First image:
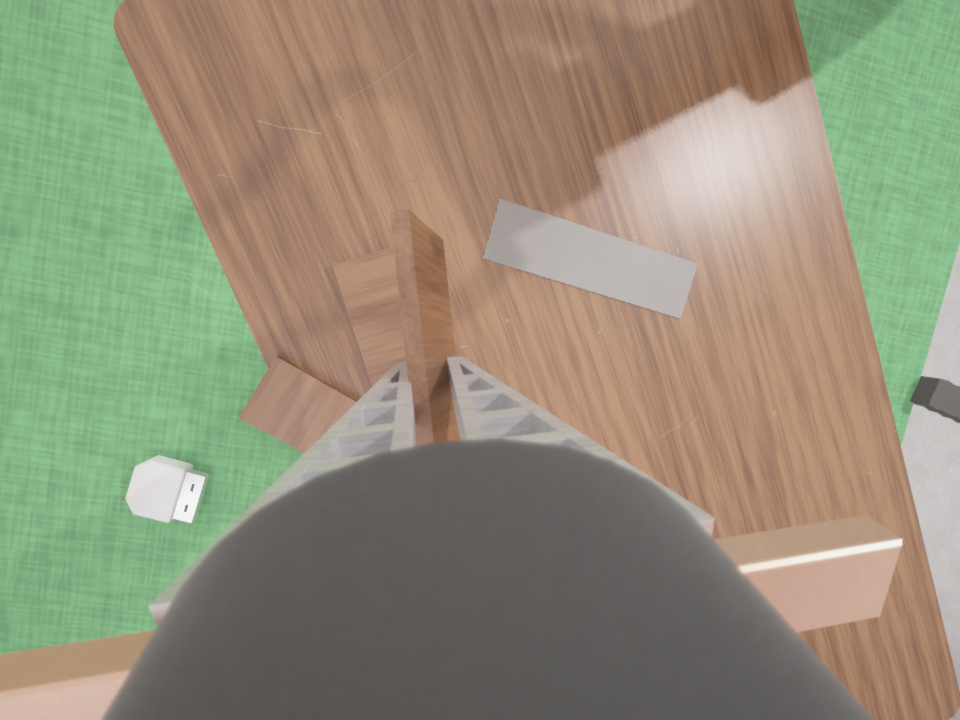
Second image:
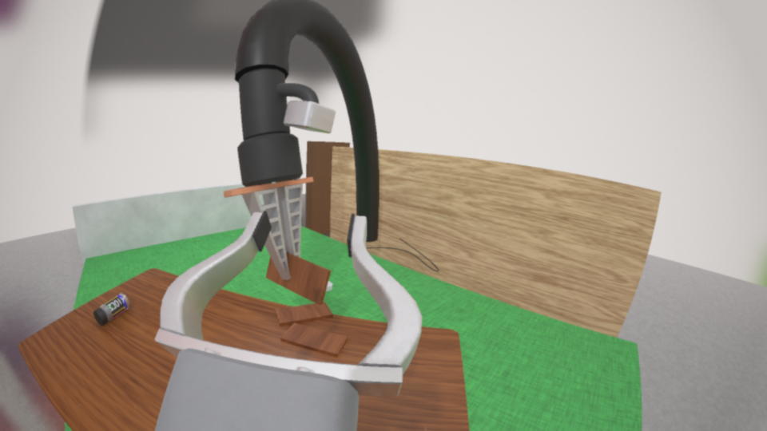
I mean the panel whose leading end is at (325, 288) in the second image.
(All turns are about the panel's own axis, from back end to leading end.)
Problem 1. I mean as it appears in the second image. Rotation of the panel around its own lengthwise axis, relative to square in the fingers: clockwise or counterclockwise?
Clockwise
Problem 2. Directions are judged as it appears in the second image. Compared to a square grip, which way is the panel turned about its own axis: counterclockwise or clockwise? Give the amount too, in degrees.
Clockwise, 17 degrees
